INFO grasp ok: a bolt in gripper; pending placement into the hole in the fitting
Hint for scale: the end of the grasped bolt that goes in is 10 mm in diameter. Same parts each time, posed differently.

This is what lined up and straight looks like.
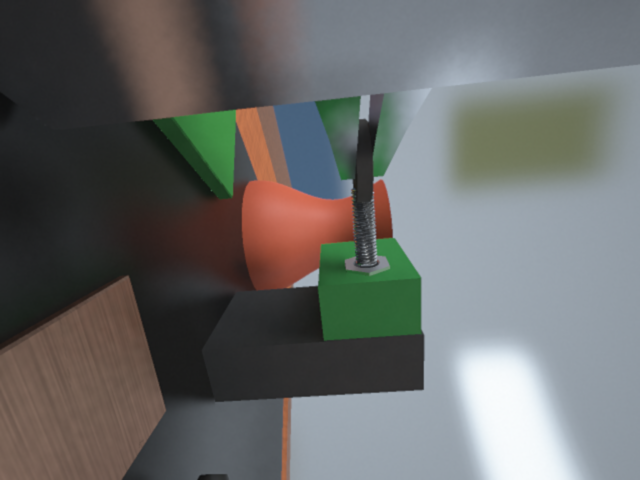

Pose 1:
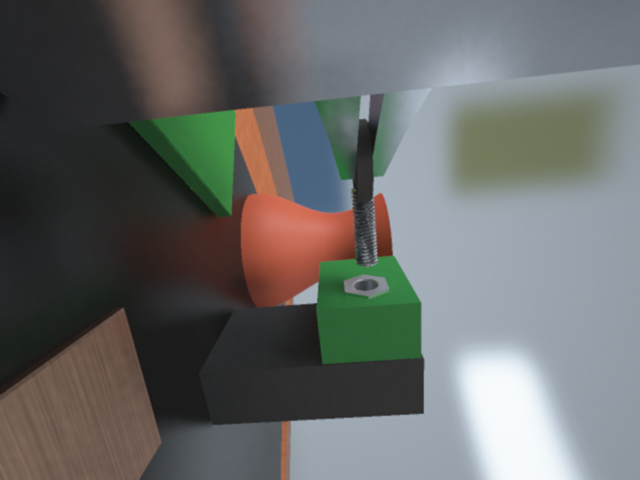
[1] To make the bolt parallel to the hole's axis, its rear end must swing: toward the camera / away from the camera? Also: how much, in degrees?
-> 0°
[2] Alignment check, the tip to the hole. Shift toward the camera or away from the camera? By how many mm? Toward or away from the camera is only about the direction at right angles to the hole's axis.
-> Toward, 3.8 mm
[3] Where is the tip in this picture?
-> (366, 262)
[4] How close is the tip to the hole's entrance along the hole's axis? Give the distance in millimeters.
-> 9.0 mm

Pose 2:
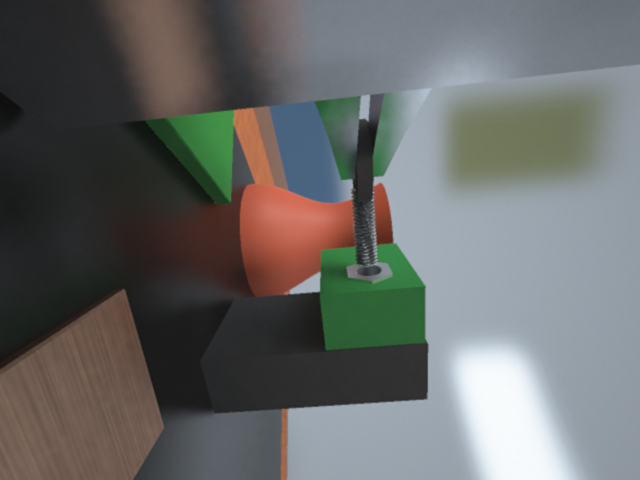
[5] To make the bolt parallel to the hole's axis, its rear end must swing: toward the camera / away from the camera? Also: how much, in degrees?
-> Toward, 1°
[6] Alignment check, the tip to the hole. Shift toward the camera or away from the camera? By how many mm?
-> Toward, 3.0 mm
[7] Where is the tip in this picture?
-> (366, 262)
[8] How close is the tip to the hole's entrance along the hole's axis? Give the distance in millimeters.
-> 2.3 mm

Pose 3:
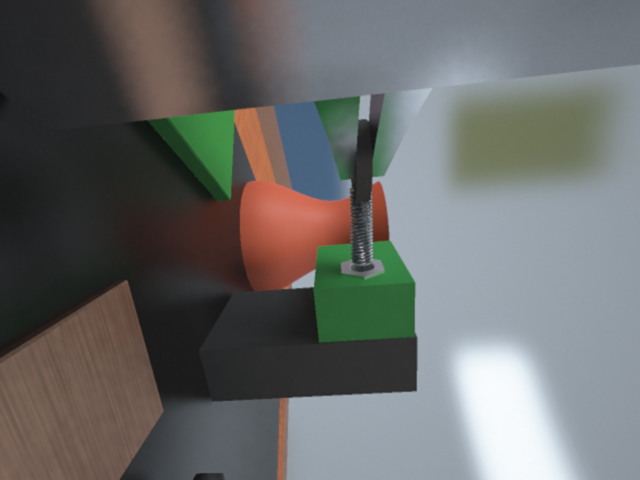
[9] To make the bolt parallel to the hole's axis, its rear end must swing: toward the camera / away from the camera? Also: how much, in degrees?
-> Away, 1°
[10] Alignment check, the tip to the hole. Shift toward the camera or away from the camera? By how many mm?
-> Away, 0.1 mm
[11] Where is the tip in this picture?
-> (362, 261)
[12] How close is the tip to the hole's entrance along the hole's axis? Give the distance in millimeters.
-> 2.4 mm

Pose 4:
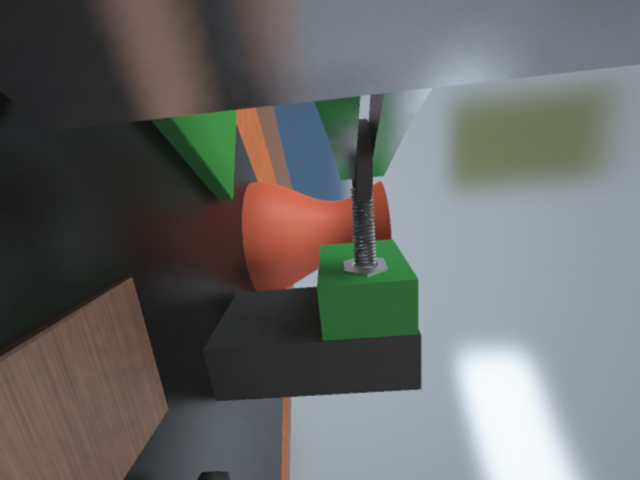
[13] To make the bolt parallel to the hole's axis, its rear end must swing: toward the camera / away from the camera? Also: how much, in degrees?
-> Toward, 5°
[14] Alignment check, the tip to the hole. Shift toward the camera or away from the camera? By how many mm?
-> Away, 5.7 mm
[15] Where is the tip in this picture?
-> (365, 265)
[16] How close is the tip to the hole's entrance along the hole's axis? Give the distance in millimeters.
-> 2.0 mm

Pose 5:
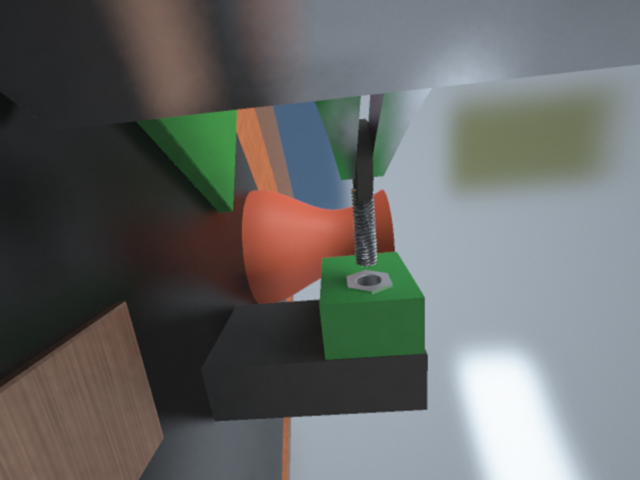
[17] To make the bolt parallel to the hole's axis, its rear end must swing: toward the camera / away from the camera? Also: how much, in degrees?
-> 0°
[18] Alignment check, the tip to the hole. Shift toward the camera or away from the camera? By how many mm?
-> Toward, 4.1 mm
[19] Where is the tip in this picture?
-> (366, 262)
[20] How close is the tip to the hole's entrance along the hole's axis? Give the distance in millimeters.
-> 6.7 mm

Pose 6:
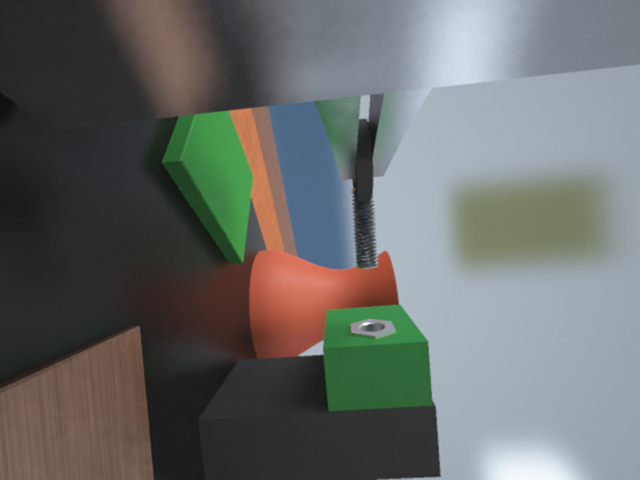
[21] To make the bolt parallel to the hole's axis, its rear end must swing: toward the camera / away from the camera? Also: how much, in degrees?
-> Away, 7°
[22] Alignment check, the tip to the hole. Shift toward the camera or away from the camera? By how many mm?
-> Away, 2.7 mm
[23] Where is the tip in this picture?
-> (367, 265)
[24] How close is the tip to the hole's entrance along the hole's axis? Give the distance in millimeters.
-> 28.4 mm

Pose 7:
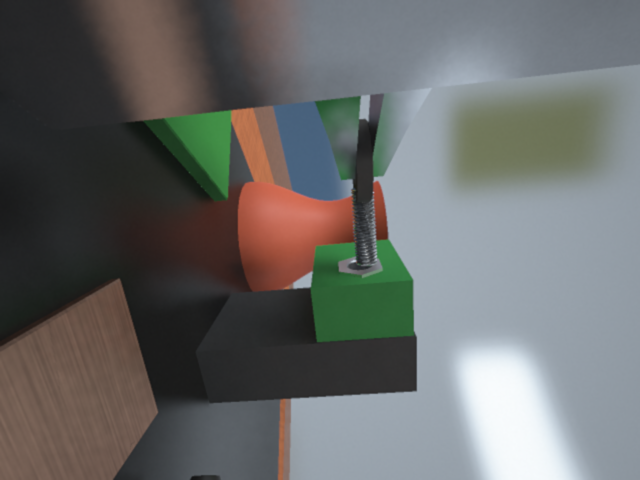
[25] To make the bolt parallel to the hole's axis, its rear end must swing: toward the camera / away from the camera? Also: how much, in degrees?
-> 0°
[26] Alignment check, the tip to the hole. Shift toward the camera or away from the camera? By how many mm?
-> Away, 0.1 mm
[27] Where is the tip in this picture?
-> (366, 262)
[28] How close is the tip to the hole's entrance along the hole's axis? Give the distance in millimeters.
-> 1.0 mm
